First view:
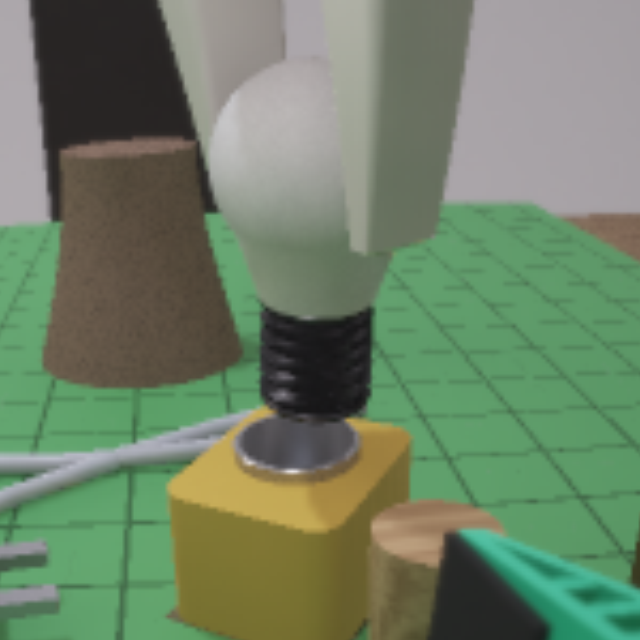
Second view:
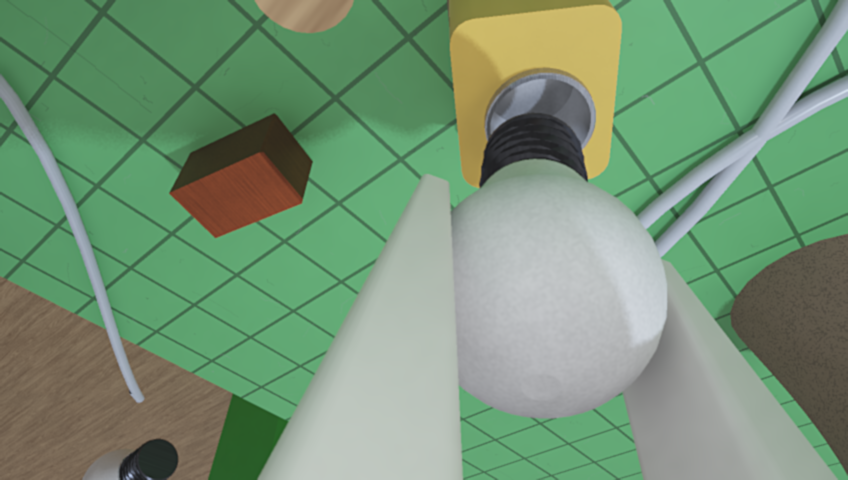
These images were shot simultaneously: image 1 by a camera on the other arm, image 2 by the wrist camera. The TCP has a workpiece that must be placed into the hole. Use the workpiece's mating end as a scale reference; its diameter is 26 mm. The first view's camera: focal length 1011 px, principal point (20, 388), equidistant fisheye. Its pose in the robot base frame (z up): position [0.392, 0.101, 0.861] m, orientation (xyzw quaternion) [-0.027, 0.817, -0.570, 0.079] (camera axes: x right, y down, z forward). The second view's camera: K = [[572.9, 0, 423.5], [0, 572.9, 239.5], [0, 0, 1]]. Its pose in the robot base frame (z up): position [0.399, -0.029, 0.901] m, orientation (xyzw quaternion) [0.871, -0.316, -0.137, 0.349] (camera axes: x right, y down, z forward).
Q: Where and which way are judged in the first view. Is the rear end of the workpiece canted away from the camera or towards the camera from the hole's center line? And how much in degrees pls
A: 6° towards
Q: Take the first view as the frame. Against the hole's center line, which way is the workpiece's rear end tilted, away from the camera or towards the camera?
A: Towards
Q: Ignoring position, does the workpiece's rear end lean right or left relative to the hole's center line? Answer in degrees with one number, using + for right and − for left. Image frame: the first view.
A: 3
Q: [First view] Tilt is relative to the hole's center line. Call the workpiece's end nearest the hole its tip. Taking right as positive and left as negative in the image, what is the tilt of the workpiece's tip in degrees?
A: -3°
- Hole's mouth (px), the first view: (296, 439)
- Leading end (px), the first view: (314, 395)
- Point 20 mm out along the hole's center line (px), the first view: (293, 358)
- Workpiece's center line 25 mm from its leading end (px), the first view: (317, 295)
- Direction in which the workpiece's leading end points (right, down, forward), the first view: [0.12, 0.86, 0.49]
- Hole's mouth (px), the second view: (540, 125)
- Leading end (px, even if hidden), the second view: (531, 156)
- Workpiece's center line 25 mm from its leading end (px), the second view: (533, 207)
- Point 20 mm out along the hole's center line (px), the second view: (550, 165)
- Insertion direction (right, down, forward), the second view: [0.03, -0.64, 0.77]
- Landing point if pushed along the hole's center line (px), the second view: (527, 136)
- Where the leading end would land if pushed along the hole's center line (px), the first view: (315, 436)
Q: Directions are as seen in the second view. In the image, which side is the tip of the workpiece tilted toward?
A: Right
